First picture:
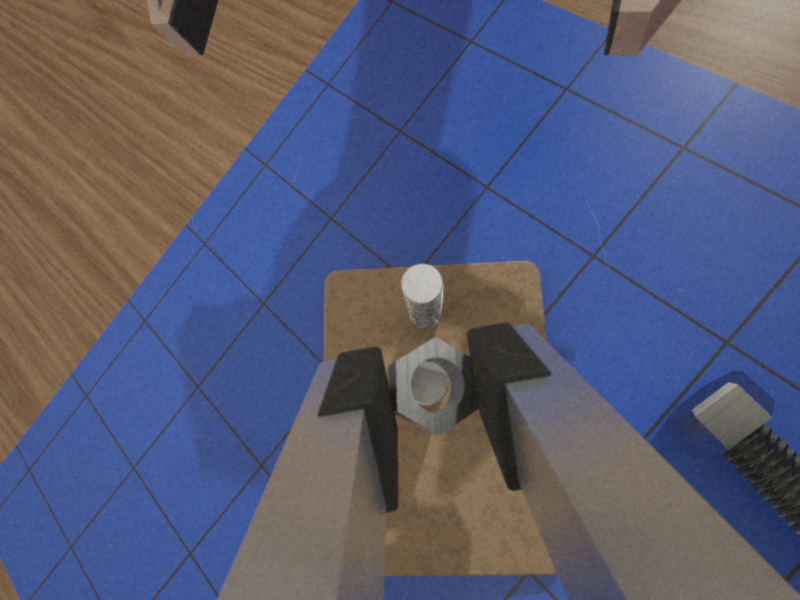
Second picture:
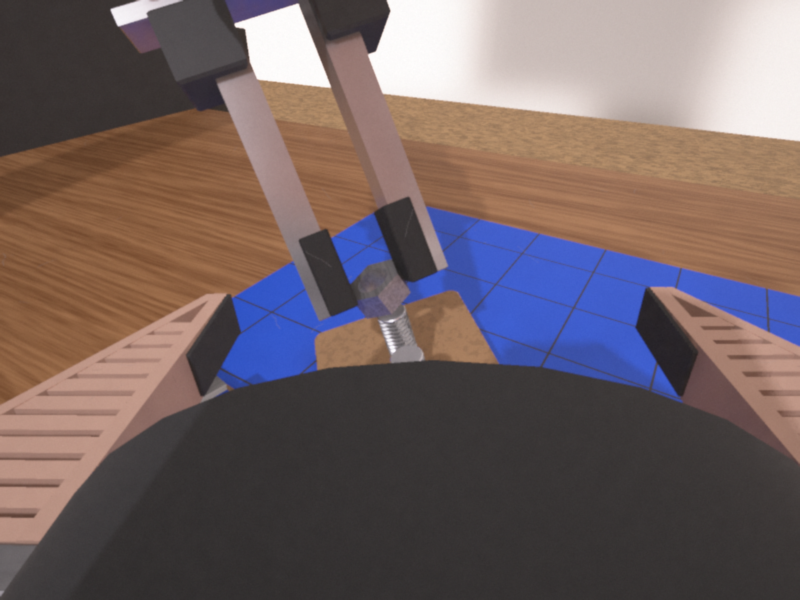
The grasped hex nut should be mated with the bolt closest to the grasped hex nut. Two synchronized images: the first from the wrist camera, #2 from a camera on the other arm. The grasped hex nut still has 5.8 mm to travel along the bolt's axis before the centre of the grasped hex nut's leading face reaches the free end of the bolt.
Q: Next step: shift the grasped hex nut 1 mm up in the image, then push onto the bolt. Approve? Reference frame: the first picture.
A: No. Swing the grasped hex nut's back end 16° left, pivoting on its leading end. Then make that move, and guide it straight on.
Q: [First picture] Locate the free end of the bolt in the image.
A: [426, 382]
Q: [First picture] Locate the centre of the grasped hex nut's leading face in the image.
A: [426, 387]
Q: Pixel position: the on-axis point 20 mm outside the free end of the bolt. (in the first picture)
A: [424, 378]
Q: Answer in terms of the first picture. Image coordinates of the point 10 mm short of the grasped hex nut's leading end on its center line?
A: [437, 385]
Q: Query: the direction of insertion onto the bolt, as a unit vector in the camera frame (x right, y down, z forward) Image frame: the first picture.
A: [0.08, 0.22, 0.97]
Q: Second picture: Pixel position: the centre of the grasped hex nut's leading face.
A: [386, 298]
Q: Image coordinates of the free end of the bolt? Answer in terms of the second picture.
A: [390, 311]
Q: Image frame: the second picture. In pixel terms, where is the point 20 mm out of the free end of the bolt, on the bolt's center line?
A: [377, 269]
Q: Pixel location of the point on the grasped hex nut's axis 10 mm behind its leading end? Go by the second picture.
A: [372, 280]
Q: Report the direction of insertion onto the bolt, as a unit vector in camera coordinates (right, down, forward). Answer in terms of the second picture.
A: [0.24, 0.78, 0.58]
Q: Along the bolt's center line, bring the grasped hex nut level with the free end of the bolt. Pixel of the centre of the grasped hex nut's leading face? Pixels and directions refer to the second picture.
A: [390, 309]
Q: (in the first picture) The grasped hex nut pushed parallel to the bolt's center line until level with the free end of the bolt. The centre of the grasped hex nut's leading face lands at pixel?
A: [426, 387]
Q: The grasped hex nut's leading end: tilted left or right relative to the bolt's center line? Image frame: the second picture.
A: right
